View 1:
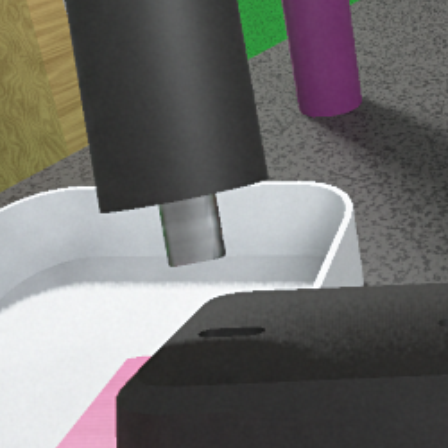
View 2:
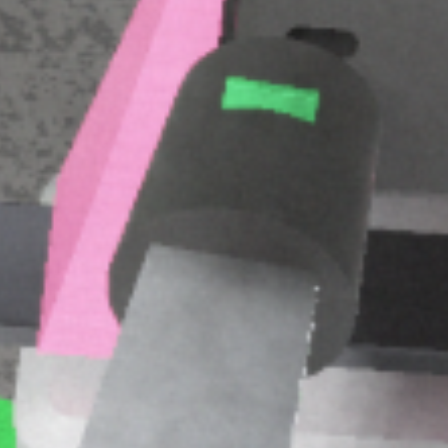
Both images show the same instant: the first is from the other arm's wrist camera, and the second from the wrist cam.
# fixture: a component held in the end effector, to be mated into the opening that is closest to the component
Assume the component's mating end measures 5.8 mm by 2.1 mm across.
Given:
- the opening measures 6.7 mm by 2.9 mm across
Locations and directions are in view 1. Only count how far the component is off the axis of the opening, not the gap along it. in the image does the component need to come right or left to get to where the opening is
right
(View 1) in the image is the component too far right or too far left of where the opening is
too far left
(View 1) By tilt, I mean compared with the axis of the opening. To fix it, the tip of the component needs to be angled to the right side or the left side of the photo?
It needs to be angled to the left side.
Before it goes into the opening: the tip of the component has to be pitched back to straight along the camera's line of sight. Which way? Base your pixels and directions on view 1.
Away from the lens
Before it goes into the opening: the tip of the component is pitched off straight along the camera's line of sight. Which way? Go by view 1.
Toward the lens
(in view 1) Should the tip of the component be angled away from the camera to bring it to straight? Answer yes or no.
yes
